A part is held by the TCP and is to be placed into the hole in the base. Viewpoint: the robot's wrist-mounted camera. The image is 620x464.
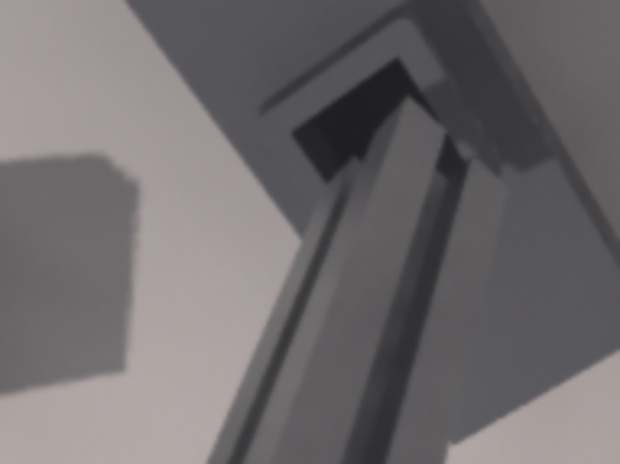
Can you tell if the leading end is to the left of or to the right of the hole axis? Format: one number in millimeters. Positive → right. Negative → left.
5

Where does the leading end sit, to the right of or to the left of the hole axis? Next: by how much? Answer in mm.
5 mm right

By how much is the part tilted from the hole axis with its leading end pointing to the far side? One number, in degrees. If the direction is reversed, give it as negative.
-8

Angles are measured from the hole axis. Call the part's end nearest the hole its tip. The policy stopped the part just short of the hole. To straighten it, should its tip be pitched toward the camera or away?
Its tip should be pitched away from the camera.

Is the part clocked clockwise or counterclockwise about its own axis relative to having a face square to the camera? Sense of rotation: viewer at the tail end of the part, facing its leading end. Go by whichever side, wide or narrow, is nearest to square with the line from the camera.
clockwise

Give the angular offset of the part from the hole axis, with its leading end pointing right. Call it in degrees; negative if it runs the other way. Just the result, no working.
12

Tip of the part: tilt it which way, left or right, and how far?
12° to the left

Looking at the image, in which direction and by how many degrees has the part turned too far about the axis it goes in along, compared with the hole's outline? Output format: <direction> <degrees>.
counterclockwise 16

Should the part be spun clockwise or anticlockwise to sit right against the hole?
clockwise

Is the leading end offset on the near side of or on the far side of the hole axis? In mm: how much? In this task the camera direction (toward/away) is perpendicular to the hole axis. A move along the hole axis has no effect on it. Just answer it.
2 mm to the far side

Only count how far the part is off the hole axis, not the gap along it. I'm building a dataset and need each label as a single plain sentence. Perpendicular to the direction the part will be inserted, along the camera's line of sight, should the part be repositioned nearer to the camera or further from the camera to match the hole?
It should be repositioned nearer to the camera.
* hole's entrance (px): (379, 150)
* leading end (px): (415, 187)
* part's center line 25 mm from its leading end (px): (386, 276)
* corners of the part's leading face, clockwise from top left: (408, 95), (508, 188), (422, 271), (324, 187)
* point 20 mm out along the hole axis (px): (381, 196)
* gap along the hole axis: 13 mm
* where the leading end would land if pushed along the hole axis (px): (412, 158)
